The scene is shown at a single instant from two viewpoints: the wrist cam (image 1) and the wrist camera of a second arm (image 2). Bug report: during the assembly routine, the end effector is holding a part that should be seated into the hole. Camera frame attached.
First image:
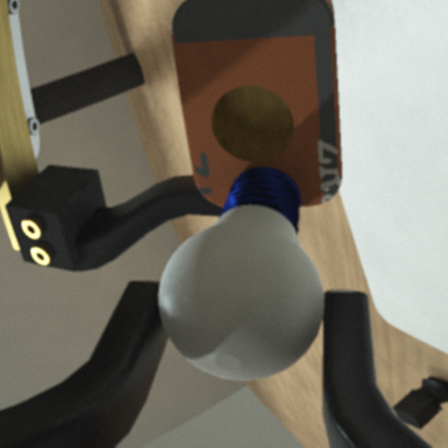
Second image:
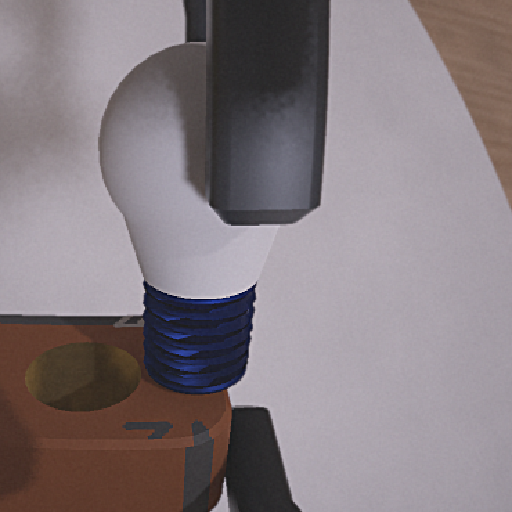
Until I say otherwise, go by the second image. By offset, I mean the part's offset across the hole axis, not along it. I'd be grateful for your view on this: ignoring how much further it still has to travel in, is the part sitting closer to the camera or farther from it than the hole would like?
farther

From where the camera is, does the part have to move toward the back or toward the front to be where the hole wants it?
front

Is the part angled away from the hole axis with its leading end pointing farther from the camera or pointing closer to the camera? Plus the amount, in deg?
0°

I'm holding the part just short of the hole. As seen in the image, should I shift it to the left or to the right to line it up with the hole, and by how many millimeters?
To the left, 15 mm
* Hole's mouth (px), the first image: [252, 125]
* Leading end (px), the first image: [265, 195]
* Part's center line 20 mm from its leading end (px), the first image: [250, 262]
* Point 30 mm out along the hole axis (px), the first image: [217, 219]
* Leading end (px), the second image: [195, 364]
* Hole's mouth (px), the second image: [82, 373]
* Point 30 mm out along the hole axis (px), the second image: [67, 145]
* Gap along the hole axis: 0 mm
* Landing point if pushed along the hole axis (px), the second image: [195, 367]
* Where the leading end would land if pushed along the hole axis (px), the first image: [265, 194]
